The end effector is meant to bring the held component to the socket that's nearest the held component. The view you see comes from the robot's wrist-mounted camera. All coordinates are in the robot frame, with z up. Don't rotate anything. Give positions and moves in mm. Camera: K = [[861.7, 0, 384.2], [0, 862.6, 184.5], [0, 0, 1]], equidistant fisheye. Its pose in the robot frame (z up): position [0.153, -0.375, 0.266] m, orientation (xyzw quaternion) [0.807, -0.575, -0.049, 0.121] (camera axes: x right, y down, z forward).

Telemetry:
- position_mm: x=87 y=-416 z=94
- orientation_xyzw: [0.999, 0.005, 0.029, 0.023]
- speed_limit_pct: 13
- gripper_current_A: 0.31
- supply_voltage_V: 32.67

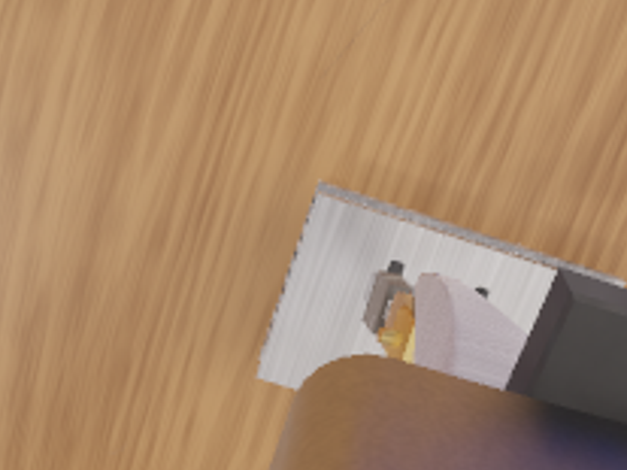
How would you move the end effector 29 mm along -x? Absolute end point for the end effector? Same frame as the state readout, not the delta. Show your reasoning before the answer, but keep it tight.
Now at x=87 y=-416 z=94
Move by x=-29 y=0 z=0
x: 87 - 29 = 58
y: -416 + 0 = -416
z: 94 + 0 = 94
So: x=58 y=-416 z=94
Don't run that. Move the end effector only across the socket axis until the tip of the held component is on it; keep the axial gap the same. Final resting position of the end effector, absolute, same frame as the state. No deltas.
x=87 y=-423 z=94
